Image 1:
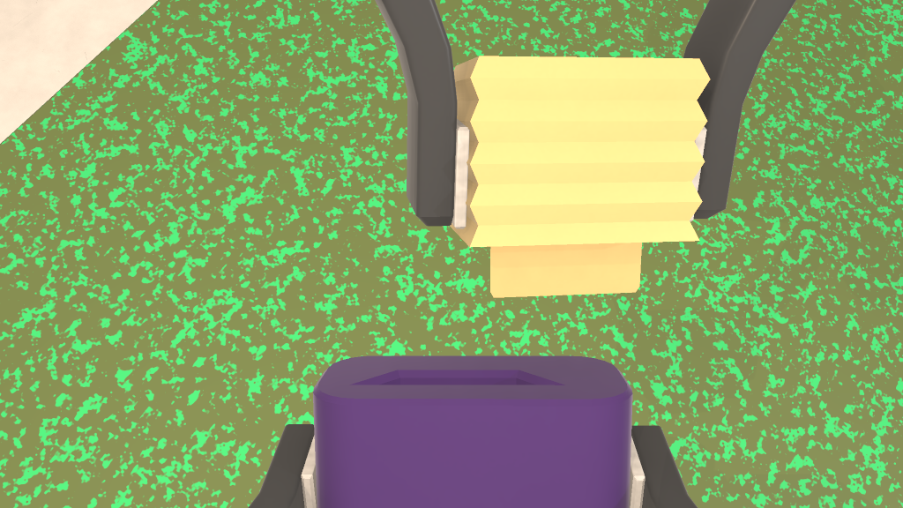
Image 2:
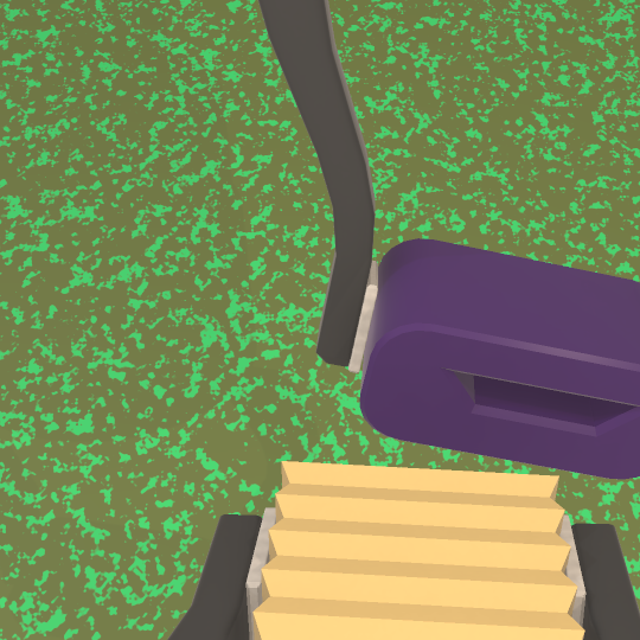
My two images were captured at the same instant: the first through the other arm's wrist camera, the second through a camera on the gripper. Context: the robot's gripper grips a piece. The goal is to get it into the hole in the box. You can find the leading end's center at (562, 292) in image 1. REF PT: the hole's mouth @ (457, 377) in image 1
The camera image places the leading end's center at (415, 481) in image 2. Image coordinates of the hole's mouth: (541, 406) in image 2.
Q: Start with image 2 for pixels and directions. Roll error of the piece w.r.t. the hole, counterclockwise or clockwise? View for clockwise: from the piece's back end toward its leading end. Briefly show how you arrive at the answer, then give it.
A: Across its leading end, its midline runs from (335, 476) to (496, 485)
Matched to the hole, that would run from (337, 466) to (493, 495)
So it's rolled about 10° counterclockwise
So: counterclockwise
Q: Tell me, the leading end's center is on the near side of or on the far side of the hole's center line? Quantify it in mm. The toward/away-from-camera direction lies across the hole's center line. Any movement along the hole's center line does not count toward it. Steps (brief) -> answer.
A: Image 2: leading end at (415, 481), hole at (541, 406)
Image 1: leading end at (562, 292), hole at (457, 377)
Let g be the gap along the axis, d the offset away from image 2's camera, and s the offset to the right in image 2
s ≈ -18.2 mm
In image 2 it looks 7.9 mm out along the axis: 0.66 g + 0.75 d + 0.07 s = 7.9
In image 1 it looks 13.3 mm out along the axis: 0.95 g + 0.3 d - 0.09 s = 13.3
Solving: g = 11.7 mm, d = 2.0 mm
So: far side, 2.0 mm
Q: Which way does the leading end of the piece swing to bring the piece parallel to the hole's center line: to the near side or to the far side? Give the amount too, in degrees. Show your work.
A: If it were straight, the piece would be seen about 45° from end-on
It's seen about 43° from end-on
Its back end leans 45 - 43 = 2° to the near side, so its leading end points to the far side
So: near side, 2 deg
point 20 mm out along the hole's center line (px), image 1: (457, 247)
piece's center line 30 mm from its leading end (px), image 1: (567, 101)
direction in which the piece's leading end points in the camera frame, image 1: [0.00, 0.98, 0.19]
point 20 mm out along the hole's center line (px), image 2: (556, 510)
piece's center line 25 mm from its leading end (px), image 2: (413, 630)
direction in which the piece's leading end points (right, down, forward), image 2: [0.04, -0.53, 0.85]
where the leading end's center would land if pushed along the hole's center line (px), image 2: (416, 424)
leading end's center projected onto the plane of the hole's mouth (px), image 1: (561, 362)
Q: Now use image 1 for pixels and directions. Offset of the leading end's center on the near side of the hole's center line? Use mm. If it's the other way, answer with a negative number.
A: -8.5
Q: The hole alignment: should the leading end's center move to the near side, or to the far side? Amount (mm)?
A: near side, 8.5 mm
